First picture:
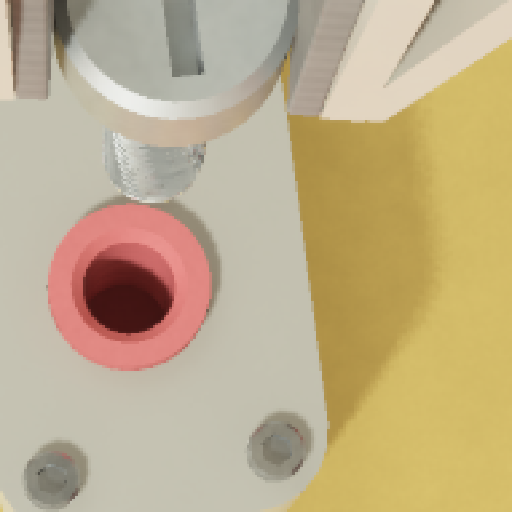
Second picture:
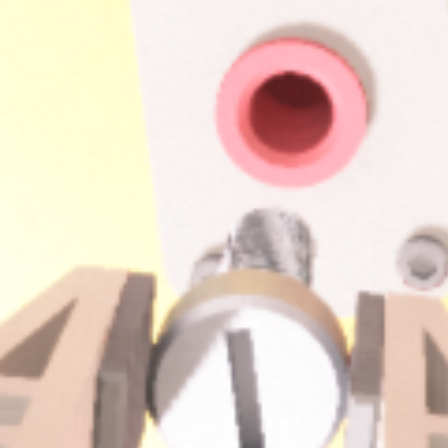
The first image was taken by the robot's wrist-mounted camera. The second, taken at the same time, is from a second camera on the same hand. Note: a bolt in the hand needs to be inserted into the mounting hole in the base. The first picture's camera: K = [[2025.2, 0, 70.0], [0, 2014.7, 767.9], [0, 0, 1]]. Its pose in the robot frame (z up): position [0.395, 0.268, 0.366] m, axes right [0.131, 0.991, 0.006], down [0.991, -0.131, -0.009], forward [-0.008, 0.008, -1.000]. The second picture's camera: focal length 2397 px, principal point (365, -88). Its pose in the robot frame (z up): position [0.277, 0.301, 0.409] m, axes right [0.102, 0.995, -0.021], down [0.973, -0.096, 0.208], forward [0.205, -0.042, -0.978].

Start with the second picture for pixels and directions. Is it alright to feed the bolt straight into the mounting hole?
Yes. It's lined up and straight, so slide it straight in.
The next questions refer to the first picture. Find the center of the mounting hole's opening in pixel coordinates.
(129, 285)
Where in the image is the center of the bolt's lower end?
(152, 154)
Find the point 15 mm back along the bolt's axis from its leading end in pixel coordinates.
(162, 86)
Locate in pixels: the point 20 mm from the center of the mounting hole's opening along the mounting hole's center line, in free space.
(137, 228)
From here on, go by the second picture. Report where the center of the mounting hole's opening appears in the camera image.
(290, 116)
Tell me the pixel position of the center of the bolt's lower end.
(270, 247)
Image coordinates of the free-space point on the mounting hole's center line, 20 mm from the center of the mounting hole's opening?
(279, 177)
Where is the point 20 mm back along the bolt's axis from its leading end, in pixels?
(256, 335)
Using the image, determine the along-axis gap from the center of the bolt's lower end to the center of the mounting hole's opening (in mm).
39.9 mm
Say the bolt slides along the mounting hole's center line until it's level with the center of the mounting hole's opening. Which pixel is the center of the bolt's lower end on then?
(293, 114)
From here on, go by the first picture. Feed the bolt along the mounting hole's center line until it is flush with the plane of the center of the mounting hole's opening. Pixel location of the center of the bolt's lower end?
(132, 283)
